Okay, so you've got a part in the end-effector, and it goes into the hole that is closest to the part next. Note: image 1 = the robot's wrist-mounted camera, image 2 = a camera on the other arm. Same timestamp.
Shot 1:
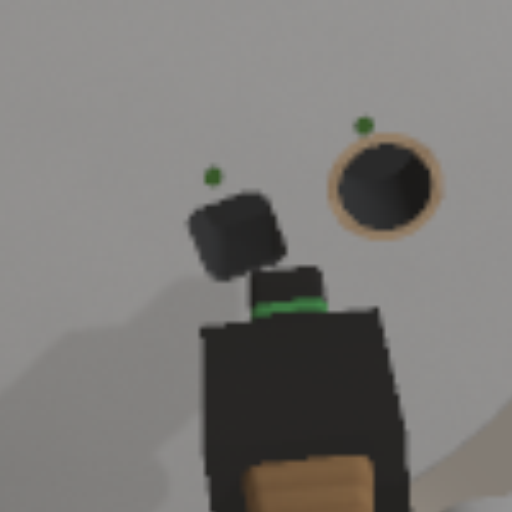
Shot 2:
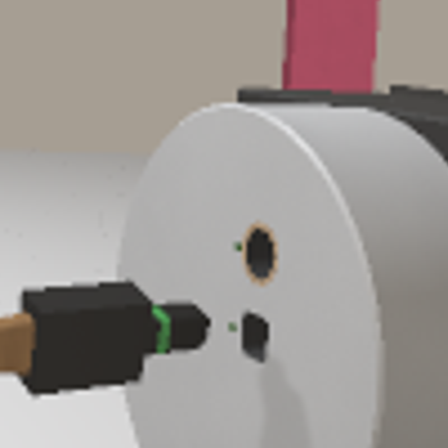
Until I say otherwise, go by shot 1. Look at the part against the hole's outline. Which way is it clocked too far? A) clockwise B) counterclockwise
A

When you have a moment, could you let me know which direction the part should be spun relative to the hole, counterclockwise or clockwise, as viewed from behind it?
Counterclockwise

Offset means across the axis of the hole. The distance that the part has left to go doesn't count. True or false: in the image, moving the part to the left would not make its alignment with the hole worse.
True

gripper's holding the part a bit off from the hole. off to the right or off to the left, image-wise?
to the right
